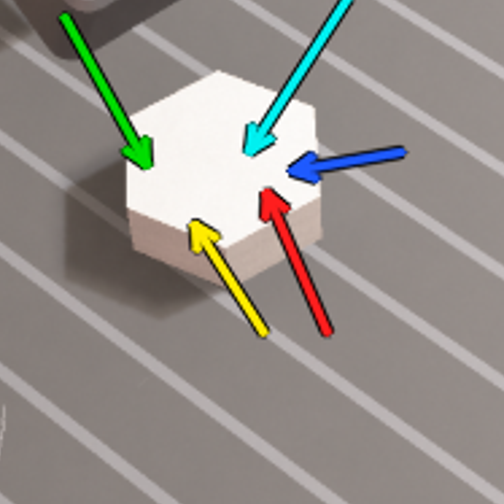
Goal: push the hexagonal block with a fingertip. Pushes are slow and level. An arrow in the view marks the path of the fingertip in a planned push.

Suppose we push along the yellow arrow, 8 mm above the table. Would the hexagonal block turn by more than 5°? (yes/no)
yes
